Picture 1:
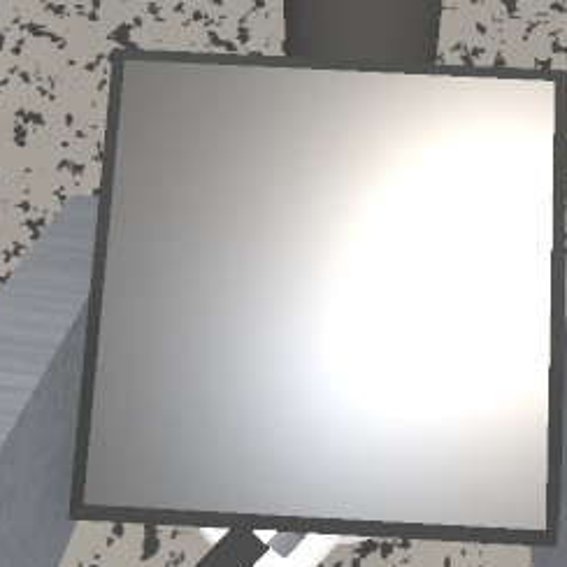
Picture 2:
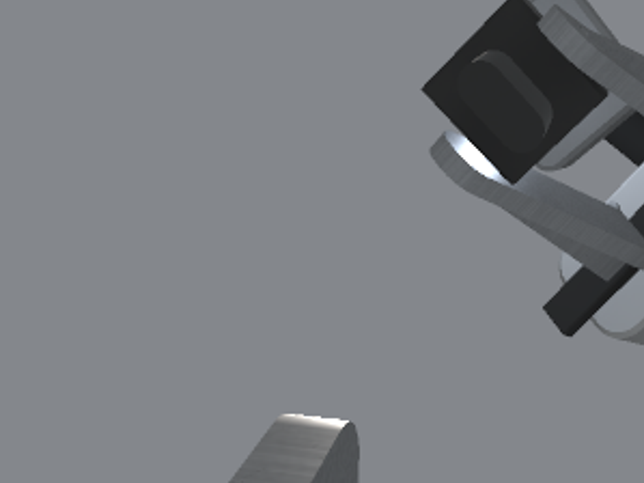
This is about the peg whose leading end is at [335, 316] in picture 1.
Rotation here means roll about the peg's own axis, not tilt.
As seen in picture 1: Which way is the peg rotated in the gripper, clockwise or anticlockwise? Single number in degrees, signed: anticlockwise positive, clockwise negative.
4
